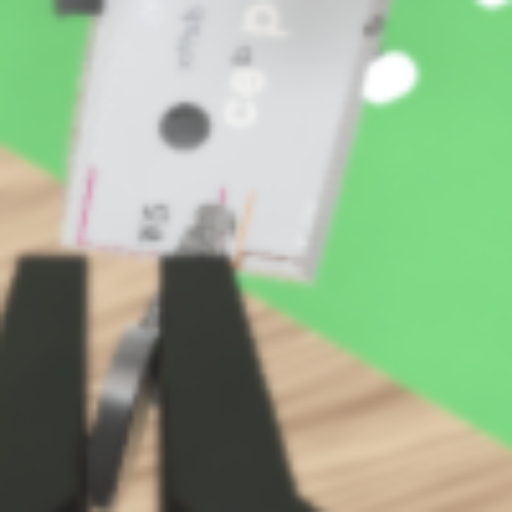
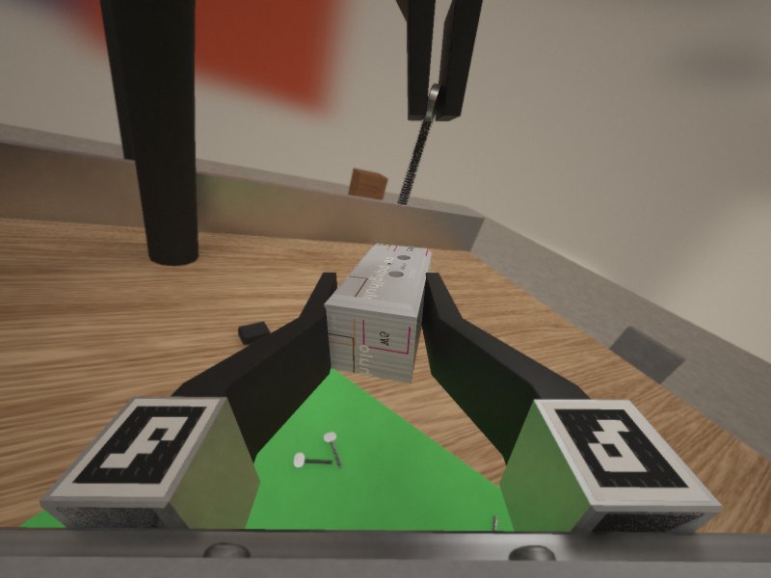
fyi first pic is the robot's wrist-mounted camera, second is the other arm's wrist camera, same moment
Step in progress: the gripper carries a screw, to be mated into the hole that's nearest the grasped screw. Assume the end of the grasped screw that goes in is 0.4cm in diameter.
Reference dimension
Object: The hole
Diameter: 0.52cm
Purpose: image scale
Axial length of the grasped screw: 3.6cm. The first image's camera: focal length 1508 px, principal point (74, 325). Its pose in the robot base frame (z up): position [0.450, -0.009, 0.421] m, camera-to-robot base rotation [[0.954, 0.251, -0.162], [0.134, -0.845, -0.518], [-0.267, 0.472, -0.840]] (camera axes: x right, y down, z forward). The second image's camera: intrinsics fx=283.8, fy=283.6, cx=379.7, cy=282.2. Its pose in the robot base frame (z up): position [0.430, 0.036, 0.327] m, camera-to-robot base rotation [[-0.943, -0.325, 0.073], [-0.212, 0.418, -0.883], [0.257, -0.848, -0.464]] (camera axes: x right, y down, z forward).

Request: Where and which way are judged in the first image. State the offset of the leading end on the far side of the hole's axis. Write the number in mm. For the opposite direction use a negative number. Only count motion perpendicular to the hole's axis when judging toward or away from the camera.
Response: 0.0
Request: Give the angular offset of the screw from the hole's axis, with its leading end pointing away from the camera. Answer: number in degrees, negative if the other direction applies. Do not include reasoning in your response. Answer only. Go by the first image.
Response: 2.9
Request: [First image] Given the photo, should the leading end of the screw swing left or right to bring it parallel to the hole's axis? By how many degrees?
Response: 14.1 degrees left
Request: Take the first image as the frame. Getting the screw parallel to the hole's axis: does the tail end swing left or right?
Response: Right
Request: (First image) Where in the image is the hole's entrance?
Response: (184, 127)
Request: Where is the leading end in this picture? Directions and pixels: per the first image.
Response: (215, 221)
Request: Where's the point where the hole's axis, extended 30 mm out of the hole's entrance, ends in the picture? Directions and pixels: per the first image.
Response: (197, 280)
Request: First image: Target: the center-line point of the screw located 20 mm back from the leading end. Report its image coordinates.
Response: (161, 336)
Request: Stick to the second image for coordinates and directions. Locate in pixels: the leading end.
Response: (401, 204)
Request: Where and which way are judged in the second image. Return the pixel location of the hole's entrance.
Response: (403, 257)
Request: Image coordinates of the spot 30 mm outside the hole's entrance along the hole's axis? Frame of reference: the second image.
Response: (408, 175)
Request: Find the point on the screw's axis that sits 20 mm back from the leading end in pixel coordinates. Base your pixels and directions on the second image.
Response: (420, 144)
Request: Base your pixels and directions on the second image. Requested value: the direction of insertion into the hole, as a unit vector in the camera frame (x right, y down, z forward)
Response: [-0.02, 0.90, 0.43]
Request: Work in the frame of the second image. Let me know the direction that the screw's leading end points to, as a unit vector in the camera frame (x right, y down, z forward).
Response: [-0.27, 0.85, 0.45]
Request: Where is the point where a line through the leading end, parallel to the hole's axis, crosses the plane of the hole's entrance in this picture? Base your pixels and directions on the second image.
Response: (398, 257)
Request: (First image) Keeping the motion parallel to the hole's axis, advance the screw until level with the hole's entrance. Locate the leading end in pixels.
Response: (204, 125)
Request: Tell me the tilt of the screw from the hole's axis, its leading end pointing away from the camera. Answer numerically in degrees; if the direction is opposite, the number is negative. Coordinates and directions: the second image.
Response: 0.9
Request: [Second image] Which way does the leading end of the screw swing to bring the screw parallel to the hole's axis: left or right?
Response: Right
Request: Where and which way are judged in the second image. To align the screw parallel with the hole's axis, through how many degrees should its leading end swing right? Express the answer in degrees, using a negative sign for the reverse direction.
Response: 14.4
